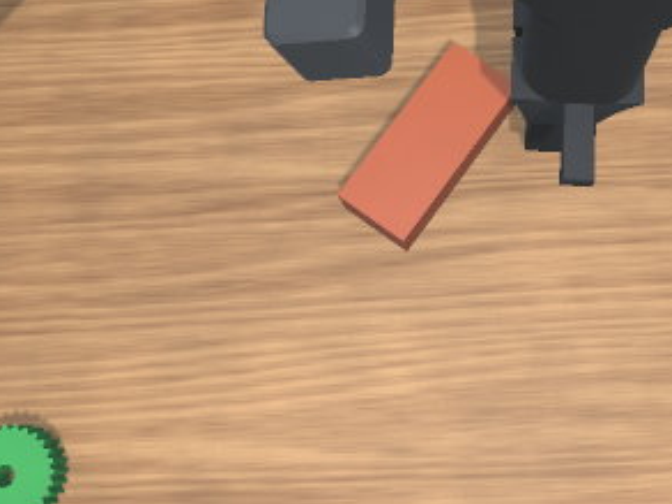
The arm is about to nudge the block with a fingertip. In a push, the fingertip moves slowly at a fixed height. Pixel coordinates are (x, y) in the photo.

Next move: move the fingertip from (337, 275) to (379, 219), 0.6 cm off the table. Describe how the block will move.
It slides along with almost no turn.
